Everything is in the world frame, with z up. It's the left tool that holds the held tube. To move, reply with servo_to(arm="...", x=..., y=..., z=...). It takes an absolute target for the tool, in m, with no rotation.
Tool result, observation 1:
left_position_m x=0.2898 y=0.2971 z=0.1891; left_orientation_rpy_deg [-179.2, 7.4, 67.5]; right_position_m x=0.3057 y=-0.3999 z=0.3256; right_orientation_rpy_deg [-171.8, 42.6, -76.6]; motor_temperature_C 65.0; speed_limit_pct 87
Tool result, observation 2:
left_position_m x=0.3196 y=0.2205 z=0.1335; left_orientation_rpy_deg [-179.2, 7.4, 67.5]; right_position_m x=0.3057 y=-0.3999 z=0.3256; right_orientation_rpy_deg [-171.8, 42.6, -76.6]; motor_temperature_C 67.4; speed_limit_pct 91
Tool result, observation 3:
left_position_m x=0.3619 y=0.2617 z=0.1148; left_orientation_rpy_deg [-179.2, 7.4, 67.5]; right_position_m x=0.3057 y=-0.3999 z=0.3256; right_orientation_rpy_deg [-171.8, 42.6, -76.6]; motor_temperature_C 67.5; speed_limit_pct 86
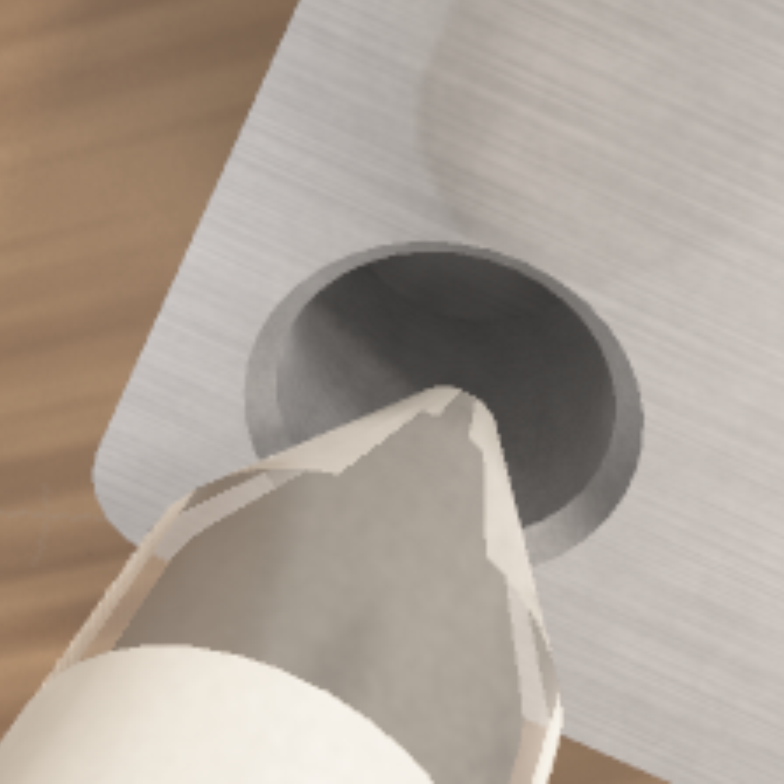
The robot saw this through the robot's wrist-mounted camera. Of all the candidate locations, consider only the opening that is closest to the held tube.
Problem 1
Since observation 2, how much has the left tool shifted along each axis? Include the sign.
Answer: x=0.0423 y=0.0412 z=-0.0187
